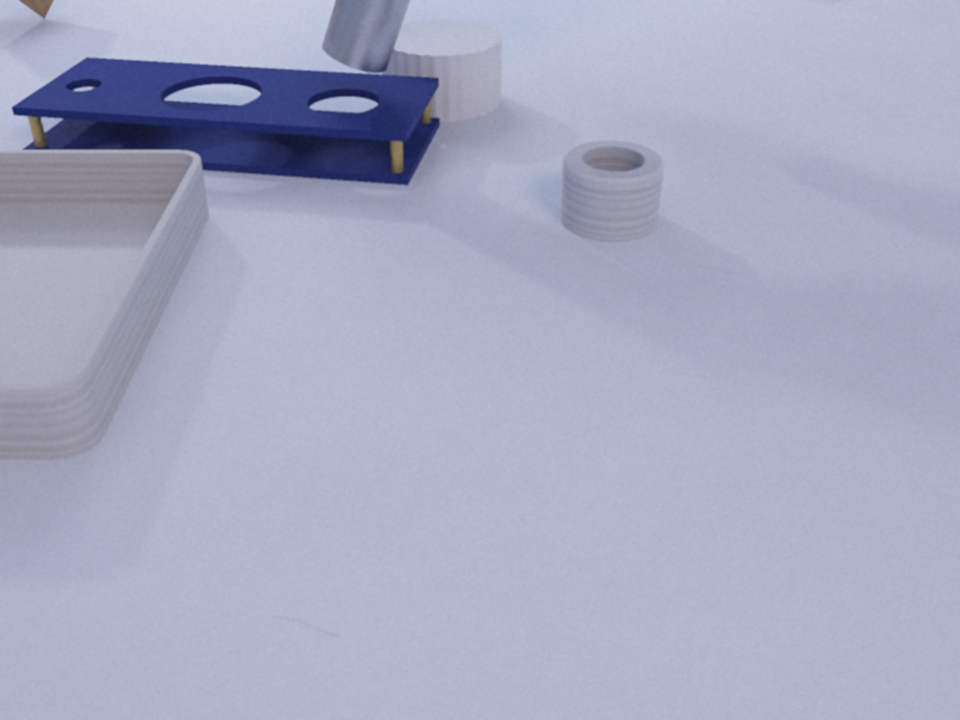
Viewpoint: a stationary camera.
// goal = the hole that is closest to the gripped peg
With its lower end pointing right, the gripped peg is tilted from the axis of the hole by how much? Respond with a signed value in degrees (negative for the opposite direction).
-21
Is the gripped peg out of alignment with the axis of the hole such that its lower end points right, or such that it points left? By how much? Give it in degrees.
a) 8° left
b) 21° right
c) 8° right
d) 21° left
d
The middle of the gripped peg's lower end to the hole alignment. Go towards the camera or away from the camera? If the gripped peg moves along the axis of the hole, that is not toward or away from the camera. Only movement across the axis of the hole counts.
Towards
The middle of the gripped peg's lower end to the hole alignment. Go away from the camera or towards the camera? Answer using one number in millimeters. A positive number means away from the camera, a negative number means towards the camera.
-8
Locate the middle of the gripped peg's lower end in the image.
(354, 56)
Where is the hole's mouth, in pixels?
(343, 101)
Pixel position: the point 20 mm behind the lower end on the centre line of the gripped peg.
(369, 10)
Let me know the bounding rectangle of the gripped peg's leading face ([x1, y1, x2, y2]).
[321, 40, 386, 72]
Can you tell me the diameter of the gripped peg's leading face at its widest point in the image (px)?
69 px
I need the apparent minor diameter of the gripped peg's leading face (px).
22 px
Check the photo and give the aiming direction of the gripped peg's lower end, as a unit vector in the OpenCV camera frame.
[-0.36, 0.78, 0.52]
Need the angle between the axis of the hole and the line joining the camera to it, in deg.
70°
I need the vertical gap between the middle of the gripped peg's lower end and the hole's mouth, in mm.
16 mm
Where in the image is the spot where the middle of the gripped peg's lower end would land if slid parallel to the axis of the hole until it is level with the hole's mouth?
(357, 93)
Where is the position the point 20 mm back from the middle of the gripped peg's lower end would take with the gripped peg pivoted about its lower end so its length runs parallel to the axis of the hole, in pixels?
(351, 7)
